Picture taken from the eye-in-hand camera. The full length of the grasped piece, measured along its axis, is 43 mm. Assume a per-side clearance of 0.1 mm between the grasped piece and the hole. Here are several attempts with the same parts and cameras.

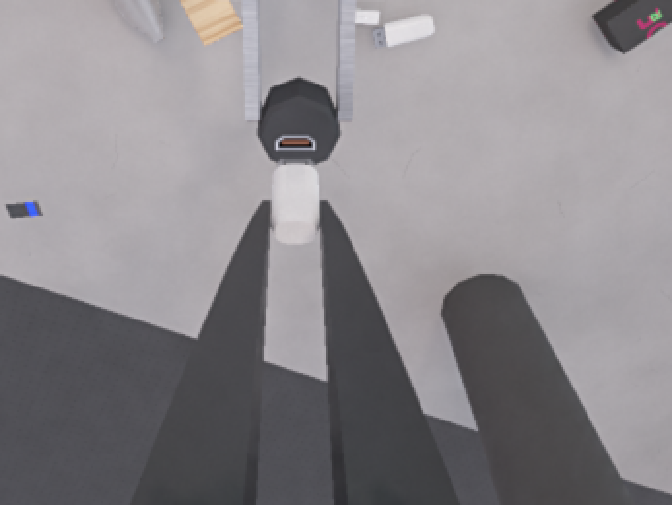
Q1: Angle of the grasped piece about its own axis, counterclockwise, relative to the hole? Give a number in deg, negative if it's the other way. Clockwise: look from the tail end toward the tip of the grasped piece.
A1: 0
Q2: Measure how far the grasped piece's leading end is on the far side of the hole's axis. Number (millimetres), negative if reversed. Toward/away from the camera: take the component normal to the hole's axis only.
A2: 0
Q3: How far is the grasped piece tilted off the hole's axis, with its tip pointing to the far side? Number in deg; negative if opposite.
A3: 0
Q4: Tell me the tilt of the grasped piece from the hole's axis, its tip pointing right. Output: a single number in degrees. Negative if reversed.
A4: 0
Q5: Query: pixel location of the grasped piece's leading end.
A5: (295, 163)

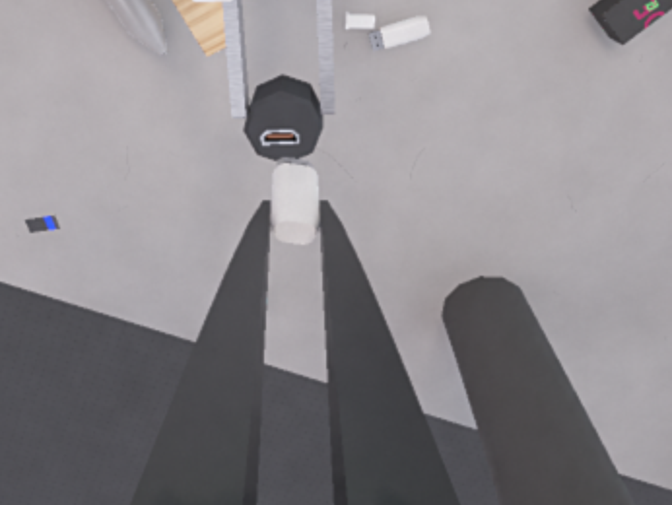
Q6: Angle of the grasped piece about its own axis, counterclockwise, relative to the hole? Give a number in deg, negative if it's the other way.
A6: -12
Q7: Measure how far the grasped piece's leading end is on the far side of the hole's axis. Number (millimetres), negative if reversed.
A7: -2
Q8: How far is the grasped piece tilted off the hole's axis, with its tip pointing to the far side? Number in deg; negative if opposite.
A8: -2
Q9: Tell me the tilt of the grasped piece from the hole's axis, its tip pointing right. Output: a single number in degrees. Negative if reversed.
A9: -2
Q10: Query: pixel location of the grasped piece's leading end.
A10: (295, 163)

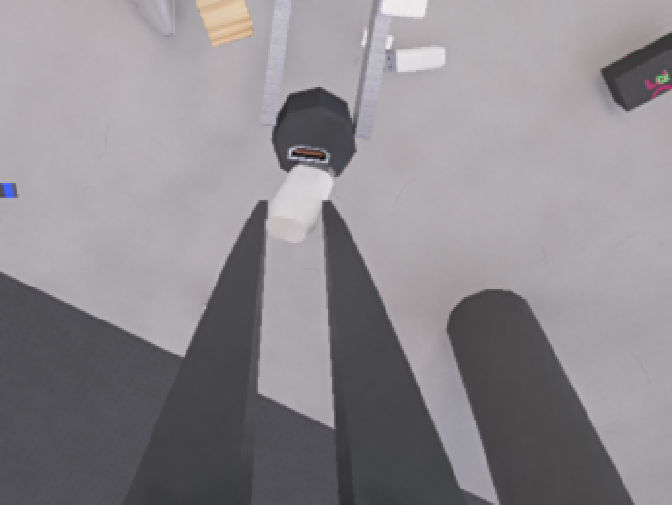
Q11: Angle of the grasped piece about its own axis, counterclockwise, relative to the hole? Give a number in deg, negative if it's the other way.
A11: 0
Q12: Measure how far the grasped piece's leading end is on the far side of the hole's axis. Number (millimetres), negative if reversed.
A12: +2
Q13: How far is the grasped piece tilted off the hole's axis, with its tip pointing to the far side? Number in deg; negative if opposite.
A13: +2
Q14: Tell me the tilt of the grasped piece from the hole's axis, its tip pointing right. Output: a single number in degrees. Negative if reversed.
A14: +14
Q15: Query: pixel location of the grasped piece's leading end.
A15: (317, 168)

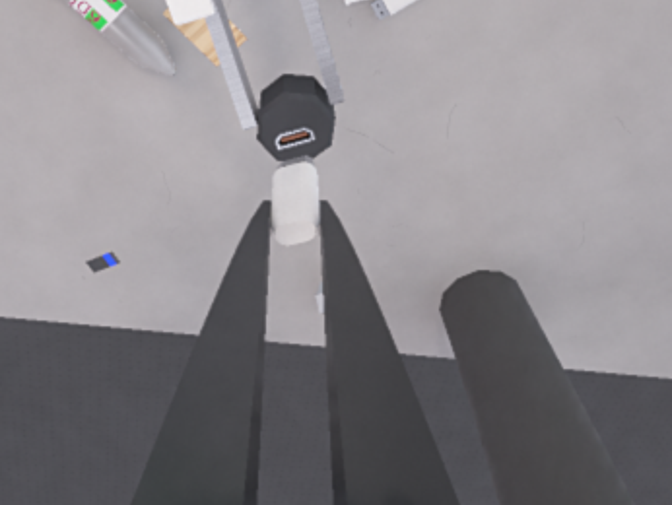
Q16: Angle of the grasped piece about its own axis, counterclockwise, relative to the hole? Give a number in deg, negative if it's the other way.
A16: 0
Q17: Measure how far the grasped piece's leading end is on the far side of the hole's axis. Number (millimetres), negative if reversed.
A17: 0
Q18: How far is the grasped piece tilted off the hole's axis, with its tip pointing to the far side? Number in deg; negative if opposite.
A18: 0
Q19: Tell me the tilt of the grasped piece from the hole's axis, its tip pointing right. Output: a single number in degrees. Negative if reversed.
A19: 0
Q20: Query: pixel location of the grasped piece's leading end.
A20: (295, 163)

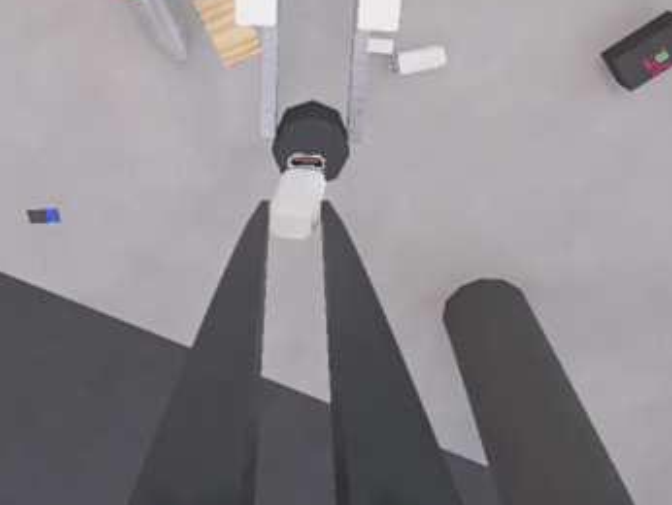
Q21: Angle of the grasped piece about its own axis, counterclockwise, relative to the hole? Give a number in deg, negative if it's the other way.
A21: +2
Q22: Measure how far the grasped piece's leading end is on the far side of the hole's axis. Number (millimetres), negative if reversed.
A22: -10
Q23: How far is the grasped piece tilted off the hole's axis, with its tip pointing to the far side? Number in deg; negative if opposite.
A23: +5
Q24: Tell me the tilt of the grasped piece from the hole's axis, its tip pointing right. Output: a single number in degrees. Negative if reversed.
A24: +5
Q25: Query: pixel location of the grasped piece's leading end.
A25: (306, 172)

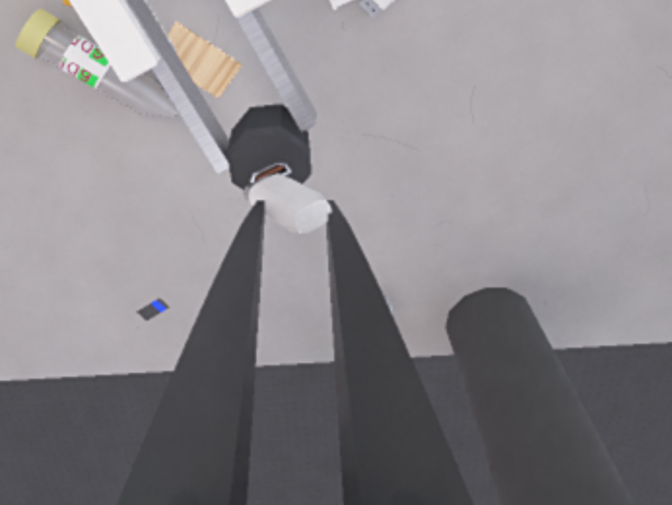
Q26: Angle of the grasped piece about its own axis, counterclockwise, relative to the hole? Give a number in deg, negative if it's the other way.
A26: -14
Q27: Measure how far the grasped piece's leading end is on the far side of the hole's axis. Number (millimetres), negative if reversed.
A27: +2
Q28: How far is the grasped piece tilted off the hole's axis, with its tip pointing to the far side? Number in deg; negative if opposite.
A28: +20
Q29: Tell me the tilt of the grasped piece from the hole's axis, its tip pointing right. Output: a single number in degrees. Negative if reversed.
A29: -25
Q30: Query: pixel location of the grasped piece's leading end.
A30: (259, 185)

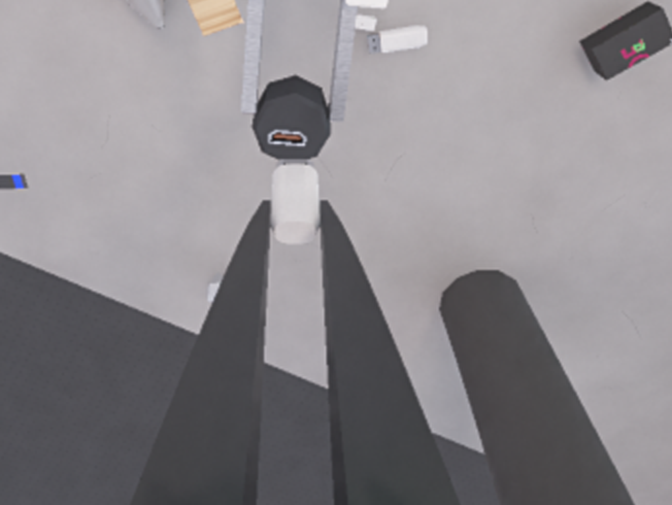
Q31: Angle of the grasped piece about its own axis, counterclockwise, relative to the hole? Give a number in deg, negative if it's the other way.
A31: +5
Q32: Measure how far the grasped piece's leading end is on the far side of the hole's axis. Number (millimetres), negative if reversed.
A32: -3
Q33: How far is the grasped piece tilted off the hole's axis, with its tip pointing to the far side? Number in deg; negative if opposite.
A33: 0
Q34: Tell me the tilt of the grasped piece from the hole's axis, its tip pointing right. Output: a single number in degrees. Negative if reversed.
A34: -1
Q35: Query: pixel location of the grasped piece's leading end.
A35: (295, 163)

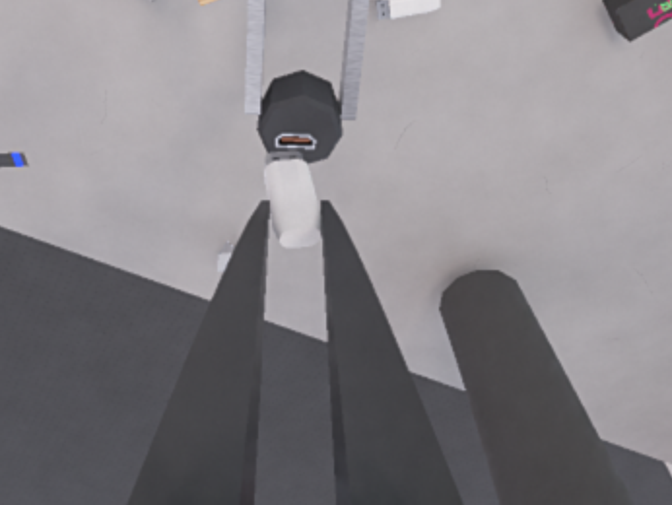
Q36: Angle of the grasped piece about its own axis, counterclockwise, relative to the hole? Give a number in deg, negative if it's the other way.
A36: +4
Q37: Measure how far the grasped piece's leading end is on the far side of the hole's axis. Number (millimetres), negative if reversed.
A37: -1
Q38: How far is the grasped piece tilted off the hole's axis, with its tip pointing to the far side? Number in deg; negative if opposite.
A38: -1
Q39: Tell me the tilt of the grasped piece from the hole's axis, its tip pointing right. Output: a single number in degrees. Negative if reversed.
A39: -9
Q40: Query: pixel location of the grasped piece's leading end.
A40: (283, 155)
